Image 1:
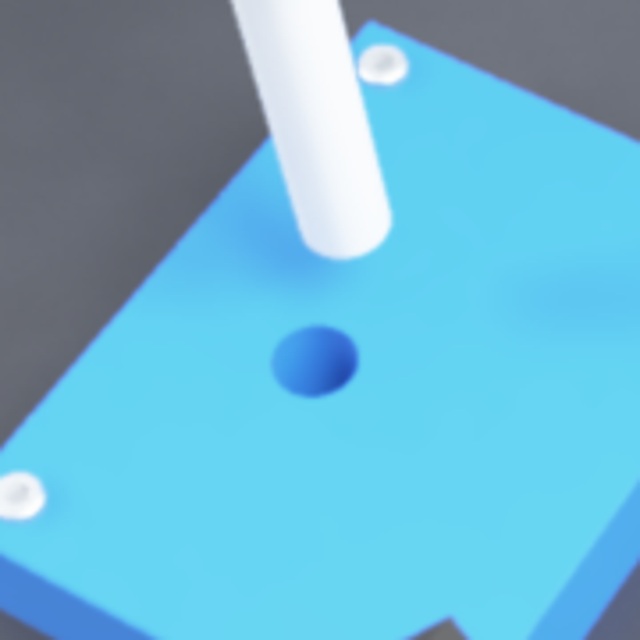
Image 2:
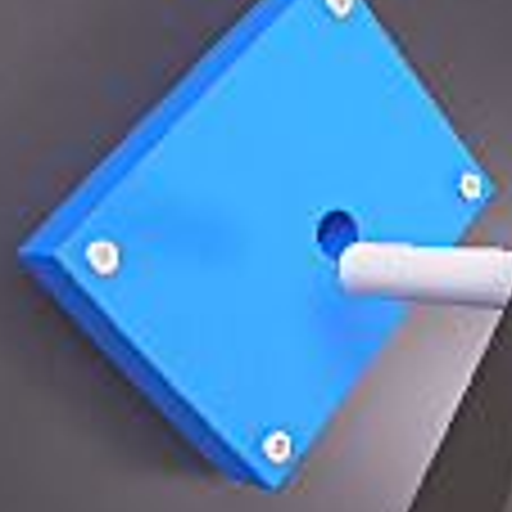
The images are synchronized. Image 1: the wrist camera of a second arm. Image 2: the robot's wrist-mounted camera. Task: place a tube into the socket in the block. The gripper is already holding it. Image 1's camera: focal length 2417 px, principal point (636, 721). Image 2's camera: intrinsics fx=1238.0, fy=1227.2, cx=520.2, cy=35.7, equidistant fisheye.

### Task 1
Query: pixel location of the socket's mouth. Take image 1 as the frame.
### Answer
(315, 361)
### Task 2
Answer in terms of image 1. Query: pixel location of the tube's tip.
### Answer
(345, 222)
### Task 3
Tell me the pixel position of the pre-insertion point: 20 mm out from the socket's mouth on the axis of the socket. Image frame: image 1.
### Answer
(287, 232)
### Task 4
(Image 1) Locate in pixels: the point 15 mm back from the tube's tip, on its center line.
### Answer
(315, 112)
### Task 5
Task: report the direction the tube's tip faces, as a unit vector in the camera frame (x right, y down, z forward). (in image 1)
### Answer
[0.08, 0.49, 0.87]
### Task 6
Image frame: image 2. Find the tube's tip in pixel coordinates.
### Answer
(359, 269)
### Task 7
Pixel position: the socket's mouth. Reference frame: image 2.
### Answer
(338, 234)
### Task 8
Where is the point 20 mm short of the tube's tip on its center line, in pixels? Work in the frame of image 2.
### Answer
(449, 276)
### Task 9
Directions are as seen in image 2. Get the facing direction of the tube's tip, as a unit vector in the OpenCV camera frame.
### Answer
[-0.76, 0.08, 0.64]
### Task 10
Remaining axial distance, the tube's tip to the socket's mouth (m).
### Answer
0.0128 m
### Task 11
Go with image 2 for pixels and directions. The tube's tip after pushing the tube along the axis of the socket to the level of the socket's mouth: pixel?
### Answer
(311, 268)
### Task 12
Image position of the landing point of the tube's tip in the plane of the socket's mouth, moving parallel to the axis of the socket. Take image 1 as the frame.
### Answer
(360, 304)
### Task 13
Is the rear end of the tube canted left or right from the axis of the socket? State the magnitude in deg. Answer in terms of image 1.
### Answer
3 degrees left
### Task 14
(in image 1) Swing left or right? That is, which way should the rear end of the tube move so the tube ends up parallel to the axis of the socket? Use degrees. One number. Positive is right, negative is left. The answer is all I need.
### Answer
3
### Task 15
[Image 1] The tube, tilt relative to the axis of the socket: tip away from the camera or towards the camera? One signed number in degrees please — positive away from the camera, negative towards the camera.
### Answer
-2
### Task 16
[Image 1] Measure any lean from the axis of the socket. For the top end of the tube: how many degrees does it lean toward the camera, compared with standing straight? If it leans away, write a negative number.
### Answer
-2°
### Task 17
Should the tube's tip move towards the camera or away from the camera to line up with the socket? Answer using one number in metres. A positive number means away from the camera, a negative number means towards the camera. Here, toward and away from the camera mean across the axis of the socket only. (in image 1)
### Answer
-0.0059
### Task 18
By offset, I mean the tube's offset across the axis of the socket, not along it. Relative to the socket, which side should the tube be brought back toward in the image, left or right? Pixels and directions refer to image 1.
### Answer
Left
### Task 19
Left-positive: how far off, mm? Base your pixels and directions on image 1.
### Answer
-5.5 mm
